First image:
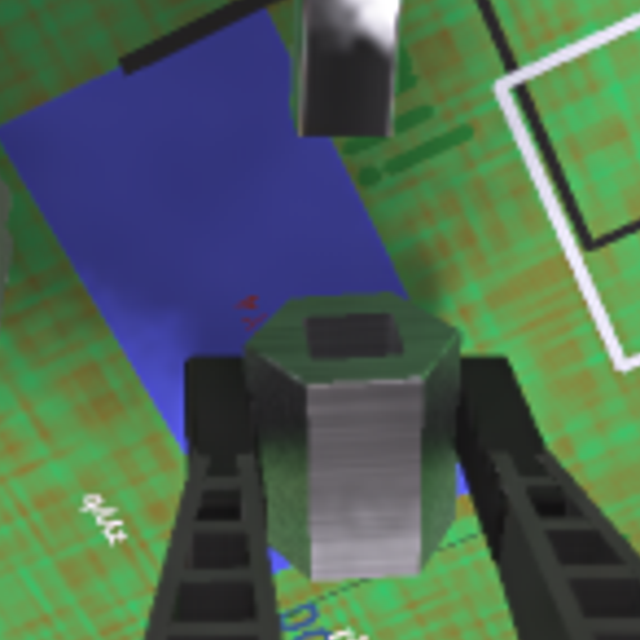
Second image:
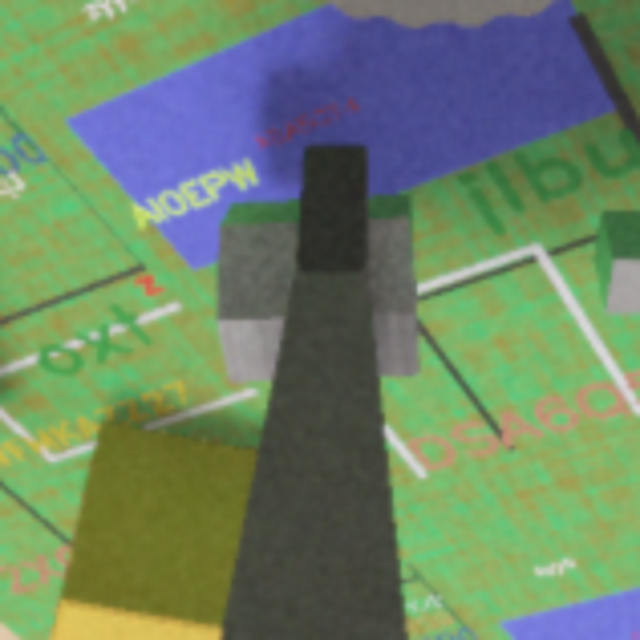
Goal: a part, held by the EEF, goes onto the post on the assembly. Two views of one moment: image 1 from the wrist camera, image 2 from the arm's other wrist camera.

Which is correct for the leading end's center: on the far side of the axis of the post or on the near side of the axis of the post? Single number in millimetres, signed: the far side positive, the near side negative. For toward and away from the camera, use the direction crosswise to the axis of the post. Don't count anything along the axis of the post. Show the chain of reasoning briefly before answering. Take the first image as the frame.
The first image: leading end at (352, 335), post at (340, 120)
The second image: leading end at (415, 281), post at (603, 261)
Let g be the gap along the axis, d the offset away from the first image's camera, and s the offset to the right in the first image
s ≈ 2.7 mm
In the first image it looks 22.6 mm out along the axis: 0.94 g - 0.35 d = 22.6
In the second image it looks 2.6 mm across the axis (down is positive): -0.63 d + 0.78 s = 2.6
Solving: g = 23.8 mm, d = -0.8 mm
Final answer: -0.8
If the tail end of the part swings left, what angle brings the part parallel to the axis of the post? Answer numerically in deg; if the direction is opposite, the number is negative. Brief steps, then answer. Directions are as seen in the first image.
Leading end at (352, 335)
20 mm back along its center line: (353, 494)
If it were straight, that would be at (341, 494)
The difference has a component of 11.2 px right
At about 8.99 px/mm, that's 11.2 / 8.99 = 1.2 mm
Its tail end leans asin(1.2 / 20) = 3° that way, so its leading end points left
Final answer: 3
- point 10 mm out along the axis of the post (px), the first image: (334, 211)
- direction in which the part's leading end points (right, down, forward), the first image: [-0.06, -0.90, -0.44]
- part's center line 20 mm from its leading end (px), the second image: (261, 288)
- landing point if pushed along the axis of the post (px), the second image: (602, 282)
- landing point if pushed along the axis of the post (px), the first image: (366, 124)
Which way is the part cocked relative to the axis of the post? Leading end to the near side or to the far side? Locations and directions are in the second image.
near side
